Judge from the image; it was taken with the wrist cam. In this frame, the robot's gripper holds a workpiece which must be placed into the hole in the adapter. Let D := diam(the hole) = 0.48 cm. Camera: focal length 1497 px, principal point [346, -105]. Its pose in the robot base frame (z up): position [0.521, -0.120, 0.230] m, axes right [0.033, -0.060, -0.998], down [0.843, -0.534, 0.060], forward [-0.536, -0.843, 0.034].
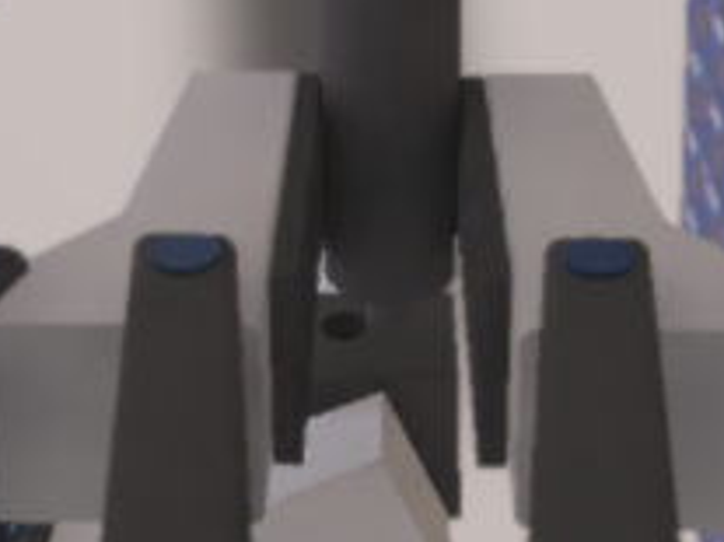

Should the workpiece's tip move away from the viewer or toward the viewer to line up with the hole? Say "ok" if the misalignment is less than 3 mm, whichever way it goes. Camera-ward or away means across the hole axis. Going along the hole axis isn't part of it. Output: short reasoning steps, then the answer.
Tip at [390, 315], hole at [344, 325]
Gap along the axis ≈ 5.5 mm
Pushed straight in, it lands at [391, 368]
Its miss has a component of 43.6 px toward the viewer
Scale that way ≈ 6.24 px/mm
Offset = 43.6 / 6.24 = 7.0 mm
Answer: Away

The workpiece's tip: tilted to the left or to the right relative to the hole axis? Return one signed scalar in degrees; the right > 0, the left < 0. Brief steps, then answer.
Tip at [390, 315]
20 mm back along its center line: [390, 114]
If it were straight, that would be at [384, 114]
The difference has a component of 5.8 px to the right
At about 11.57 px/mm, that's 5.8 / 11.57 = 0.5 mm
Its back end leans asin(0.5 / 20) = 1° that way, so its tip points to the left
Answer: -1

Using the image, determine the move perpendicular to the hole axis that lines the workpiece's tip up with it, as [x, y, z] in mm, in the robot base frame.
[-5.4, -4.3, 4.4]

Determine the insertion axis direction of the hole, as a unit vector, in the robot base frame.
[0.65, -0.76, 0.04]

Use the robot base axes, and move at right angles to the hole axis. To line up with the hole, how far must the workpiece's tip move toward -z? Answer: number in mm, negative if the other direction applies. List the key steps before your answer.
Move to the right ≈ -4.3 mm, along [0.01, -0.04, -1.00]
Move away from the viewer ≈ 7.0 mm, along [-0.76, -0.65, 0.02]
z: -4.3 × -1.0 + 7.0 × 0.02 = 4.4 mm
Answer: -4.4

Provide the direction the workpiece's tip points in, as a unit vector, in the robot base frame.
[0.64, -0.76, 0.06]
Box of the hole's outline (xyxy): [319, 311, 369, 340]
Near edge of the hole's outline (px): [344, 340]
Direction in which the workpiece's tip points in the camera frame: [0.01, 0.95, 0.30]
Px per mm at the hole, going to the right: 10.4
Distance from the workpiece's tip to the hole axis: 8.2 mm
